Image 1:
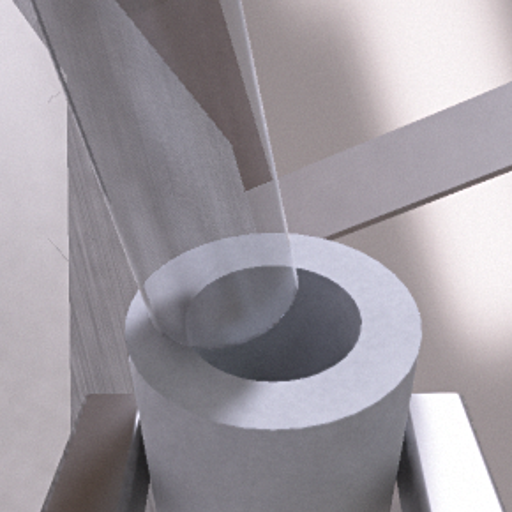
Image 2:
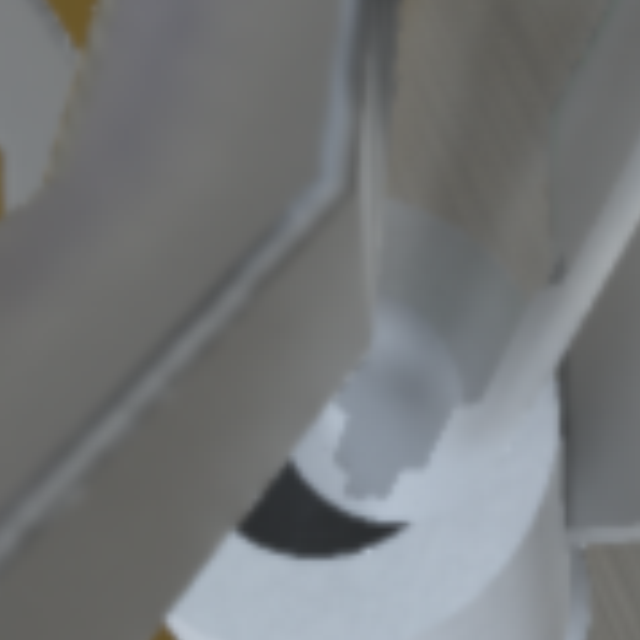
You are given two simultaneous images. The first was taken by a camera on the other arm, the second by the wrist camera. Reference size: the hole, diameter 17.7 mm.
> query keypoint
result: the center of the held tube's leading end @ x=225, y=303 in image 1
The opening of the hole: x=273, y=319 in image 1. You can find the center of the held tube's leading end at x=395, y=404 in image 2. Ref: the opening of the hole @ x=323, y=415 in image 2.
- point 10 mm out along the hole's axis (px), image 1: x=273, y=235
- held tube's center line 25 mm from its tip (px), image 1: x=151, y=47
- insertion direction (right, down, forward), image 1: [0.00, 0.66, 0.75]
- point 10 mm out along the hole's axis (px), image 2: x=306, y=367
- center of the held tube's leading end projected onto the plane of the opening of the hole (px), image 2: x=398, y=413
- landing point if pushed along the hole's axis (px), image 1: x=226, y=318

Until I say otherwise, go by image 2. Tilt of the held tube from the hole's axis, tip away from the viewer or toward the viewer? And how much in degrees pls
away, 4°

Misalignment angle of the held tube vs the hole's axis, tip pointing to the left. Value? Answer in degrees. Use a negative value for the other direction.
10

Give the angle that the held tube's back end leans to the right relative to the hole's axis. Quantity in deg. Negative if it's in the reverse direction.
10

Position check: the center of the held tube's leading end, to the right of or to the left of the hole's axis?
right

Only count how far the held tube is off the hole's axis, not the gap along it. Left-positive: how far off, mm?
-4.5 mm
